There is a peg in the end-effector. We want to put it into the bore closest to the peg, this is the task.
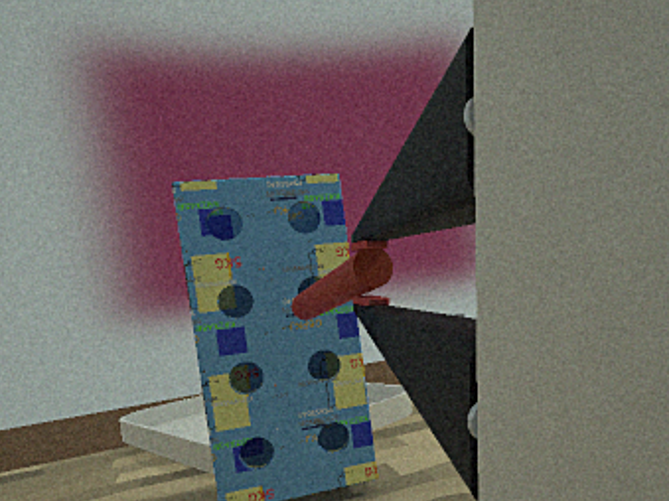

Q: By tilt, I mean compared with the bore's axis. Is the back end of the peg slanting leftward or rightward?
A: It slants rightward.

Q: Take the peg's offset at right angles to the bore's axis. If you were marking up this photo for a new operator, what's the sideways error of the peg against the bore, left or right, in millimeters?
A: Left, 5 mm

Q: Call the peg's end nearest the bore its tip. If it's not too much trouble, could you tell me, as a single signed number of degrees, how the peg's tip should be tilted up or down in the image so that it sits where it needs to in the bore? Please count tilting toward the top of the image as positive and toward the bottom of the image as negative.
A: +8°

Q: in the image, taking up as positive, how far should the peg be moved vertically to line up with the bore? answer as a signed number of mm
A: +6 mm

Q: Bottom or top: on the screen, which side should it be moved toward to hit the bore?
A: top
